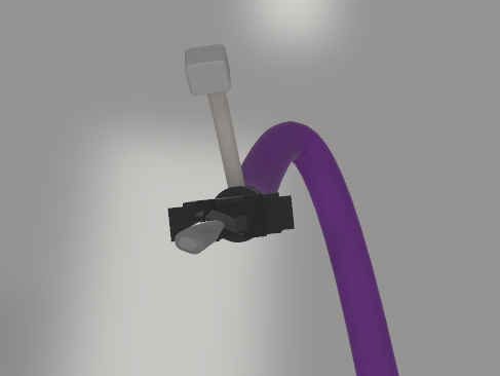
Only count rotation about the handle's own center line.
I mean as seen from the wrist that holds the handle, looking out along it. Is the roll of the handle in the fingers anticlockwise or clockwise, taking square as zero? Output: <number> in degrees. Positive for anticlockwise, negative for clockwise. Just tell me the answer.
26.2
